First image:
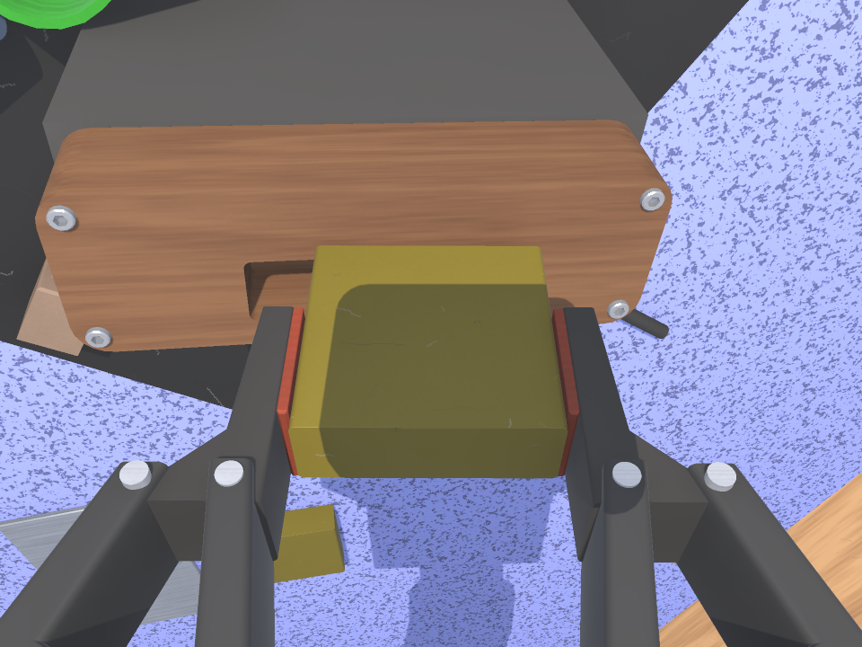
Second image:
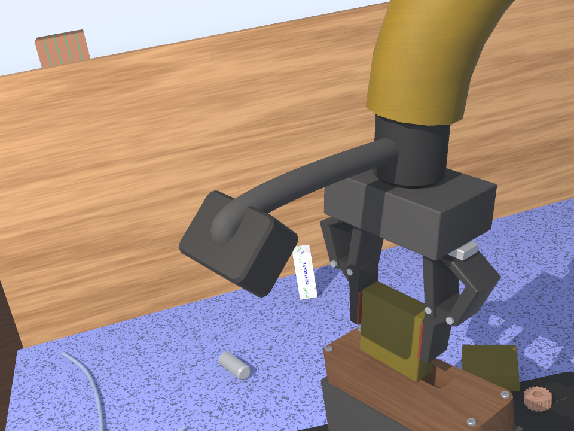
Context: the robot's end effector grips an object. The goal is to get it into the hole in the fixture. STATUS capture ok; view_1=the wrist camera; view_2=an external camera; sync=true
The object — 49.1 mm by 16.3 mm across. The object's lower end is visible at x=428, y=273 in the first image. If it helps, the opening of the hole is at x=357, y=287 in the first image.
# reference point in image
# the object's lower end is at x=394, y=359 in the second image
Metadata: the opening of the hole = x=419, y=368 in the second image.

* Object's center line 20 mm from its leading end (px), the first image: x=428, y=339
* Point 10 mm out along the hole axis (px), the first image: x=361, y=316
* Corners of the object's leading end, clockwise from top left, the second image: x=359, y=348, x=374, y=339, x=431, y=371, x=416, y=382
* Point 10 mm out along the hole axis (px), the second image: x=418, y=355
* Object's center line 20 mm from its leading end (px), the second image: x=396, y=335
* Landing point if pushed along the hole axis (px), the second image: x=395, y=364
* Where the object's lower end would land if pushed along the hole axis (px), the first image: x=425, y=261

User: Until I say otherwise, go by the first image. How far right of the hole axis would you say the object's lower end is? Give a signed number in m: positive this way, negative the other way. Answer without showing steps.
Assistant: 0.0164

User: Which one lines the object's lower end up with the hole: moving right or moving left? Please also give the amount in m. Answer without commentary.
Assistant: 0.0164 m left

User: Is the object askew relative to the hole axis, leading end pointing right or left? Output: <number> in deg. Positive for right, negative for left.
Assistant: 9

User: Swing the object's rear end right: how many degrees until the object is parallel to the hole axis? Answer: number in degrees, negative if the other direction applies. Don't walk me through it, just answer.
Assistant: 9

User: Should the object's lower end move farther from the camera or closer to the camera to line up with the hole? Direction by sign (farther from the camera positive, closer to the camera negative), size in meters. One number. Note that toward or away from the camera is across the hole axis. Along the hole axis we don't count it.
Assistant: 0.0041

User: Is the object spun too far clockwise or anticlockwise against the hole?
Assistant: anticlockwise

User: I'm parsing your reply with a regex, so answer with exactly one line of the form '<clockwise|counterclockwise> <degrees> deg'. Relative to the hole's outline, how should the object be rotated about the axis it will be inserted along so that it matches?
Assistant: clockwise 4 deg

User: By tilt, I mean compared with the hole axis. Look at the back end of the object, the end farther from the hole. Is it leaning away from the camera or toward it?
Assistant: Away

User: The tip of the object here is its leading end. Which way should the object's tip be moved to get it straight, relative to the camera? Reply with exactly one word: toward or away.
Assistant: away

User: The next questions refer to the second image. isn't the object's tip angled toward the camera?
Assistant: no

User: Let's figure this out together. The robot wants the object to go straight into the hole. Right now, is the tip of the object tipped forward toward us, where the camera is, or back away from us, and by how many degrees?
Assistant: Back away from us, 3 degrees.
